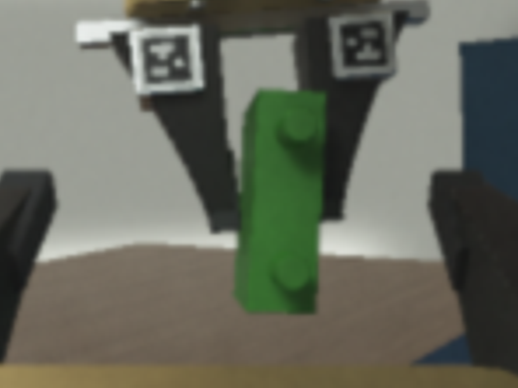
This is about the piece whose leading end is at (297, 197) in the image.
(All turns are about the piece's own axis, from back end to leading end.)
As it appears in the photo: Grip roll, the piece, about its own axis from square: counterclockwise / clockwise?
Clockwise
